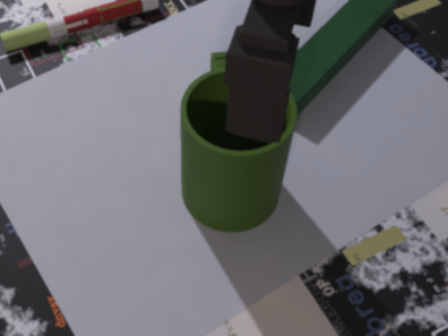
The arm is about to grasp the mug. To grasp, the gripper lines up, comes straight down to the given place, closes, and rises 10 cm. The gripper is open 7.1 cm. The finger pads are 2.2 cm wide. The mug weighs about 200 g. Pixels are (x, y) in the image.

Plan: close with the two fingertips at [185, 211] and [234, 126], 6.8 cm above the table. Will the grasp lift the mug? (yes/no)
yes
